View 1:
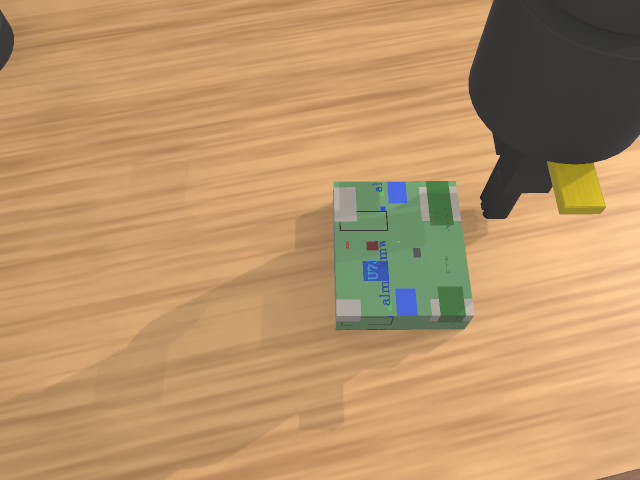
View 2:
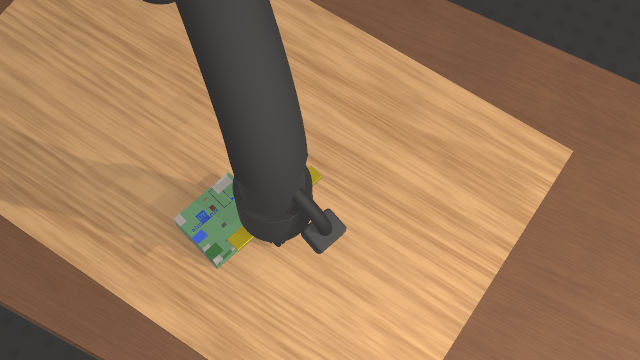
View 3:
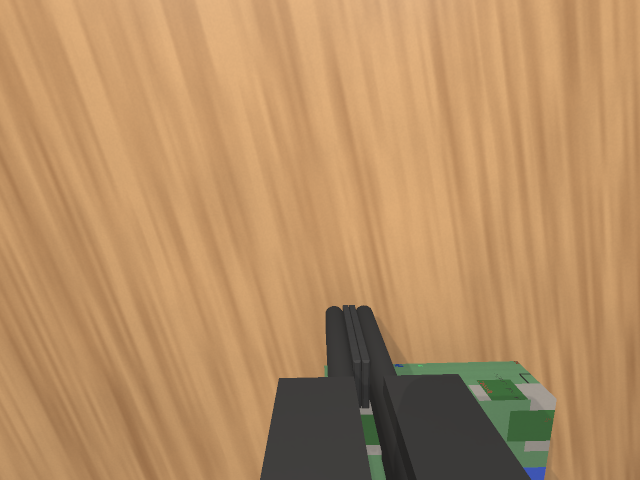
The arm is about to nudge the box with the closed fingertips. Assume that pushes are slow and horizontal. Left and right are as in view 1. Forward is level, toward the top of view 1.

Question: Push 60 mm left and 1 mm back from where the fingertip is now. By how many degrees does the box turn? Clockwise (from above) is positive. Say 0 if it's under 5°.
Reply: -33
